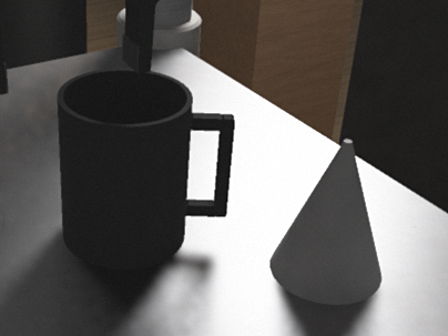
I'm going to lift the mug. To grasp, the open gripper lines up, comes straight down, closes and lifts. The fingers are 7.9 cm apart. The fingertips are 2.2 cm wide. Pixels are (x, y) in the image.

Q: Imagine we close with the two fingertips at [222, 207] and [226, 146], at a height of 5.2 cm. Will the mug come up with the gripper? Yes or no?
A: Yes
